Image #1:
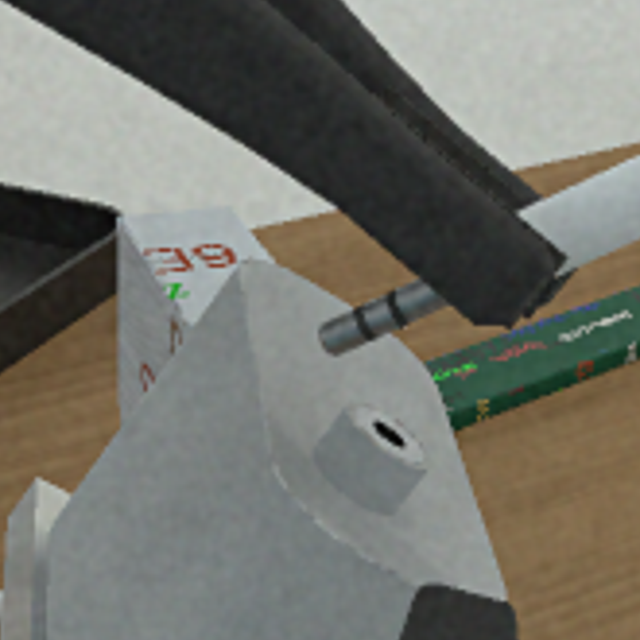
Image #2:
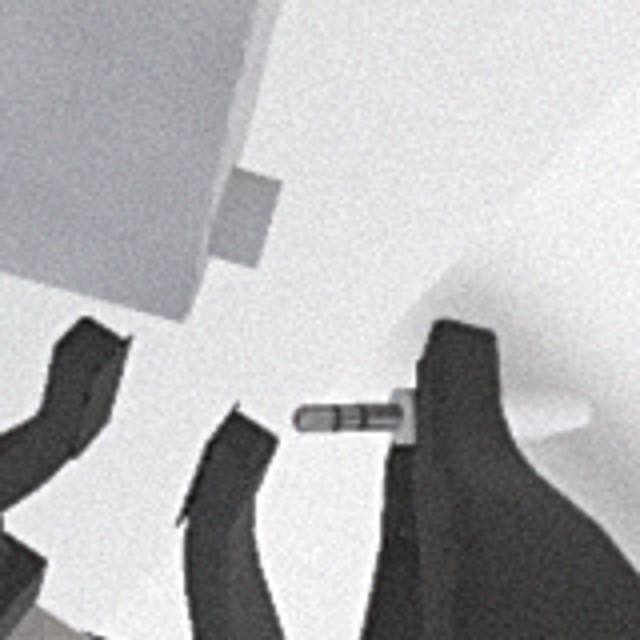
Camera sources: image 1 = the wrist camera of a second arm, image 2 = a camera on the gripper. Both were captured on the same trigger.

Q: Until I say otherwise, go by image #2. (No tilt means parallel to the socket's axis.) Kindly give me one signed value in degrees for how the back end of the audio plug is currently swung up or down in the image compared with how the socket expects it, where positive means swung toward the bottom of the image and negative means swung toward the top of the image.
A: -14°

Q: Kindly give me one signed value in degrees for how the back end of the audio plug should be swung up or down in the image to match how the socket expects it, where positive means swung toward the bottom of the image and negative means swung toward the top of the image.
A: +14°

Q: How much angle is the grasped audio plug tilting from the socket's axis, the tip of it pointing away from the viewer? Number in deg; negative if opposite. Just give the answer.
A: -24

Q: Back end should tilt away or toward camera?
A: toward
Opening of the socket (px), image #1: [389, 434]
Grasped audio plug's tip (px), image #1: [324, 342]
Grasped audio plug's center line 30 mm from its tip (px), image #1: [607, 211]
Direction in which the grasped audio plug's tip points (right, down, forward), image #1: [-0.87, 0.40, 0.28]
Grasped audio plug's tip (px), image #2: [296, 420]
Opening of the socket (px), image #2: [270, 225]
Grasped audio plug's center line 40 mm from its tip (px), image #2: [570, 409]
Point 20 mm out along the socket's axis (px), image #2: [430, 271]
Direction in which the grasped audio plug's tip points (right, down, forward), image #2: [-0.86, -0.08, -0.50]
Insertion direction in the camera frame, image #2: [-0.95, -0.29, -0.08]
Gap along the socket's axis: 10 mm
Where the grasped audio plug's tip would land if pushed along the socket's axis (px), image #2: [218, 398]
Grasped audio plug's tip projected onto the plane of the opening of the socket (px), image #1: [268, 418]
